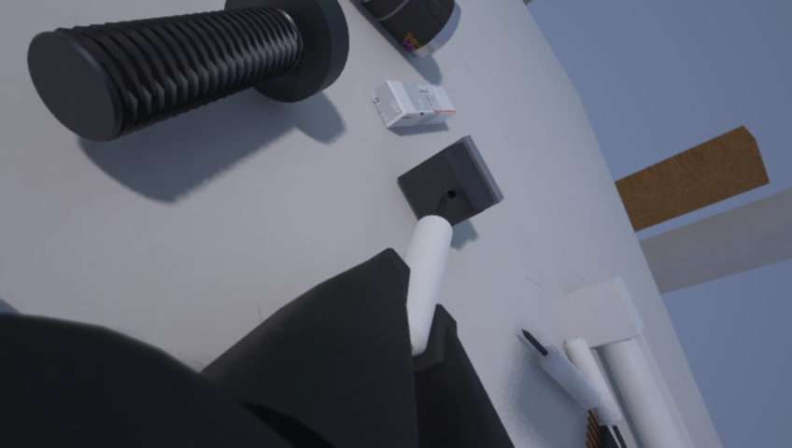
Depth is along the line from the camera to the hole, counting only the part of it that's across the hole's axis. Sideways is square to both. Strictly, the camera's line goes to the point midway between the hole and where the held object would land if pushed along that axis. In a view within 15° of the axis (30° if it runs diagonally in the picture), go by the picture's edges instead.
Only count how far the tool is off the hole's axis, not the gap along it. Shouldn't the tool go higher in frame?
No
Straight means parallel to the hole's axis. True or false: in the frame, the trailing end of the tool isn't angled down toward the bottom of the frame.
False
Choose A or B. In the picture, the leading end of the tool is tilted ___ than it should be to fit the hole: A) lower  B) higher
B
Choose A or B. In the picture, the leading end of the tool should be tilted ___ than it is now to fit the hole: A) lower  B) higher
A
